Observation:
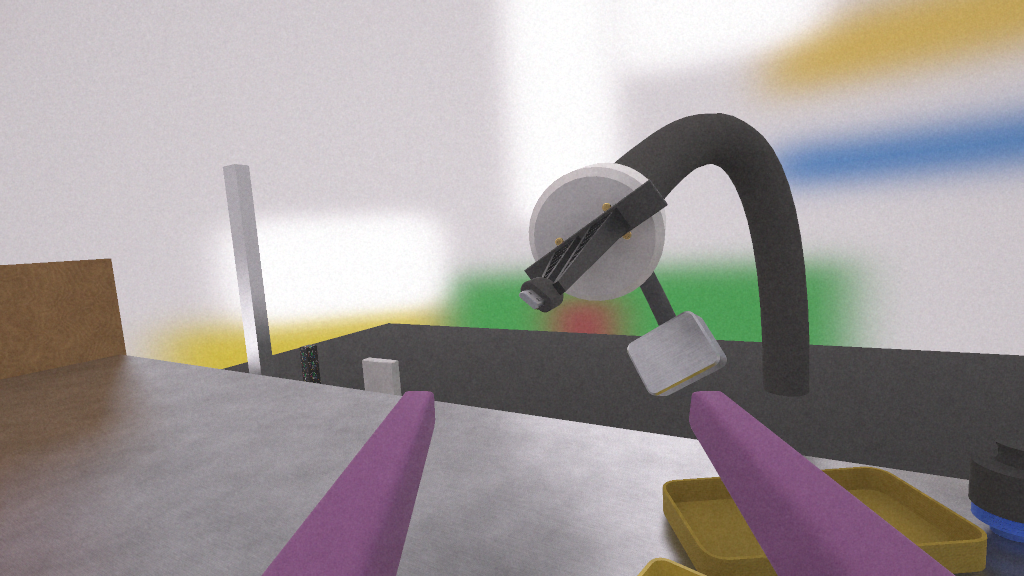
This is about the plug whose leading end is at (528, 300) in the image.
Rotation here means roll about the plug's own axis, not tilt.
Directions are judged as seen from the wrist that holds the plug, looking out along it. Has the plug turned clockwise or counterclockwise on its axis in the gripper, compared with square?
clockwise
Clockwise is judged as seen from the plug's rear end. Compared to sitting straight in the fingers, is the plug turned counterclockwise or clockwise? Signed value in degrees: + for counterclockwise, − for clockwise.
-19
